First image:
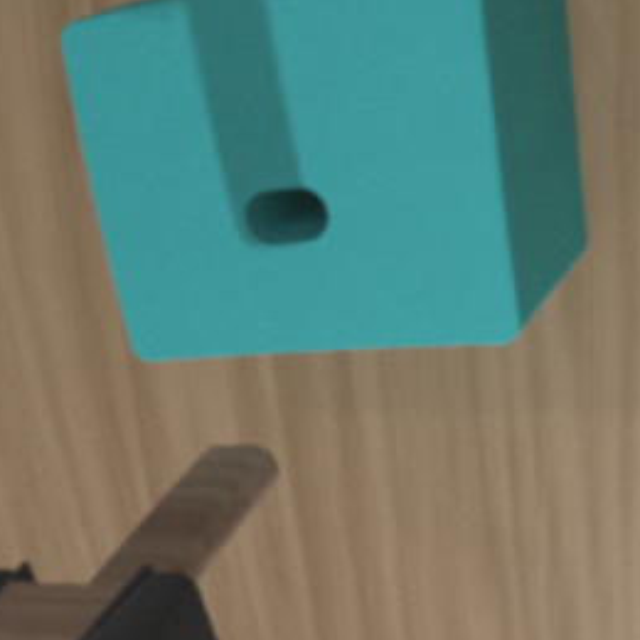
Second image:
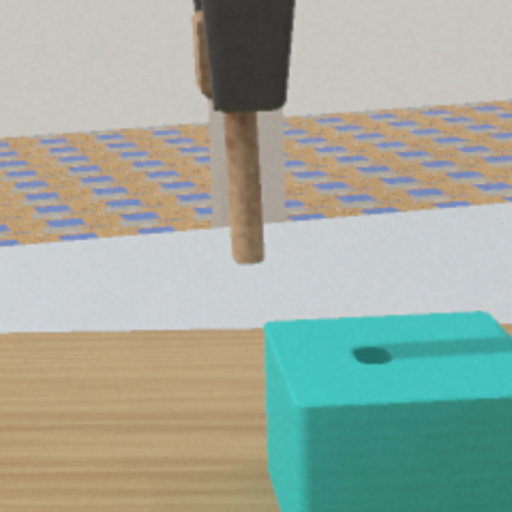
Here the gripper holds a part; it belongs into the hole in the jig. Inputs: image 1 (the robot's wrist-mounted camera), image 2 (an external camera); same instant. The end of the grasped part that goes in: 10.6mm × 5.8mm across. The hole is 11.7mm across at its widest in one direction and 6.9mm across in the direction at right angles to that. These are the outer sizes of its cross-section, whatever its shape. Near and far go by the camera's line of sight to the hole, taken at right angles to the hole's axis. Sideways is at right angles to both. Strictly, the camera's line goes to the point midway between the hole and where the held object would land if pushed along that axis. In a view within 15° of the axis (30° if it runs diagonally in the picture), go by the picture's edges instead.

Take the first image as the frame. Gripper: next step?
Move the part 19.3 mm toward the top of the picture and 13.0 mm to the near side. Then slide it straight in.

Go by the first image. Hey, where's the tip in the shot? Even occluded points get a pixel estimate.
(242, 465)

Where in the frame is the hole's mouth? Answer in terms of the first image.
(286, 216)

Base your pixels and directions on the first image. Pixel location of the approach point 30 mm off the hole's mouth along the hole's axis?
(151, 312)

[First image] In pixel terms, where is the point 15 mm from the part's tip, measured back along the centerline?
(179, 538)

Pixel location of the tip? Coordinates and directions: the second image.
(248, 258)

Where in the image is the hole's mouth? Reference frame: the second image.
(372, 355)

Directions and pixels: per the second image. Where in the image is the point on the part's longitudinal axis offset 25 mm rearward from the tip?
(240, 128)

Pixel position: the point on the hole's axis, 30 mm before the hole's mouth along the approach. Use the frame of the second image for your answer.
(370, 202)

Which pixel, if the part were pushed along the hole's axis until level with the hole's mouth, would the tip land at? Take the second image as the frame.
(251, 359)

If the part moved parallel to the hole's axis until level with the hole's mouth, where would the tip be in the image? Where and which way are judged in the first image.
(315, 388)

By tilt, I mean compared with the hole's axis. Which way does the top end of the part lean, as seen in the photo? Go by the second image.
Left

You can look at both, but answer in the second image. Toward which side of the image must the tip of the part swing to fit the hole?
Left
